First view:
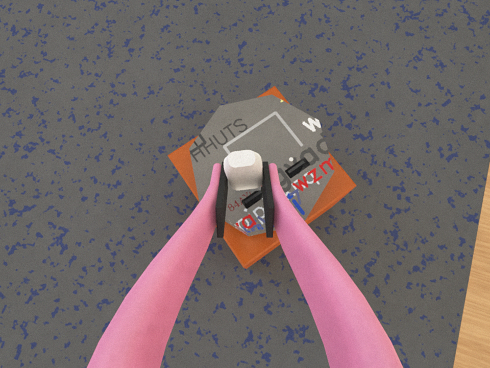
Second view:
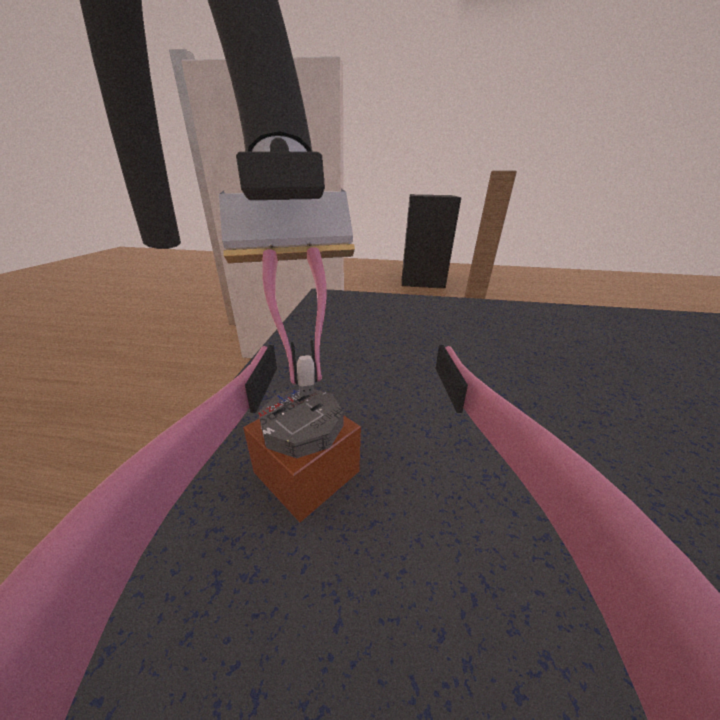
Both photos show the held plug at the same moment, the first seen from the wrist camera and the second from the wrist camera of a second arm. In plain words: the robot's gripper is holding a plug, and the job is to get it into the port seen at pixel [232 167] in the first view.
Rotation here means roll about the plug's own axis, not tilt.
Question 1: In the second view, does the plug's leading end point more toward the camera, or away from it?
Away
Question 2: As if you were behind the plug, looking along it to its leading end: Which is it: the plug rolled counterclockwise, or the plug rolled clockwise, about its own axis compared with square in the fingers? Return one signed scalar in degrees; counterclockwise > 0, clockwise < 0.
6
